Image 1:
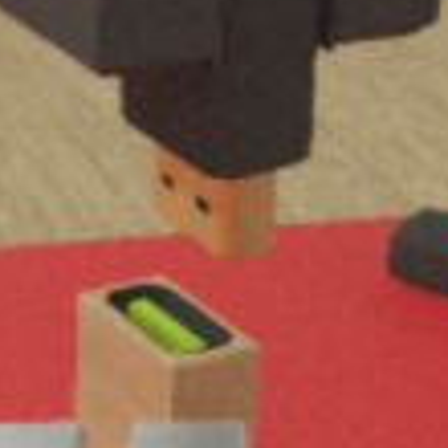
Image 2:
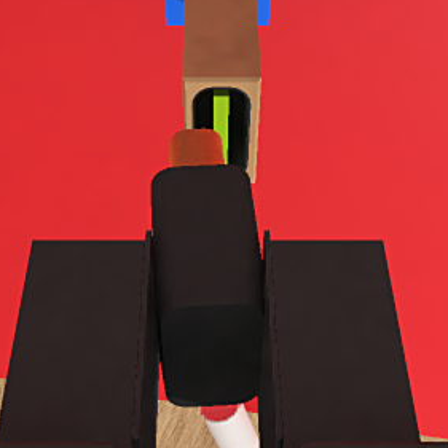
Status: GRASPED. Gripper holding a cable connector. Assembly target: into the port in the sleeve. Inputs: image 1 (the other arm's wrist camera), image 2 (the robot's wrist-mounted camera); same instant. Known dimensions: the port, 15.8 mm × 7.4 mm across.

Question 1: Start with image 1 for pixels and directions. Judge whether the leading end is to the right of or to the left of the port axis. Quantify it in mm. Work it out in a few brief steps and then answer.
Leading end at (212, 226), port at (168, 317)
Gap along the axis ≈ 10.4 mm
Pushed straight in, it lands at (206, 319)
Its miss has a component of 38.3 px right
Scale that way ≈ 9.58 px/mm
Offset = 38.3 / 9.58 = 4.0 mm
Answer: Right, 4.0 mm

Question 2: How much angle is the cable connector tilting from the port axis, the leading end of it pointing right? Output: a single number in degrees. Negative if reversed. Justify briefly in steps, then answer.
Leading end at (212, 226)
10 mm back along its center line: (214, 134)
If it were straight, that would be at (218, 132)
The difference has a component of 4.6 px left
At about 10.17 px/mm, that's 4.6 / 10.17 = 0.5 mm
Its back end leans asin(0.5 / 10) = 3° that way, so its leading end points right
Answer: 3
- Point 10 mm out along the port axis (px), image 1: (172, 228)
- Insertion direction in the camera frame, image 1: [-0.07, 0.85, 0.52]
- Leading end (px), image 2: (196, 173)
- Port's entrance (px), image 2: (220, 135)
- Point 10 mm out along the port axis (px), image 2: (221, 183)
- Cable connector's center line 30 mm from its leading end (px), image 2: (212, 353)
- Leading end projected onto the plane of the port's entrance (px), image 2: (196, 123)
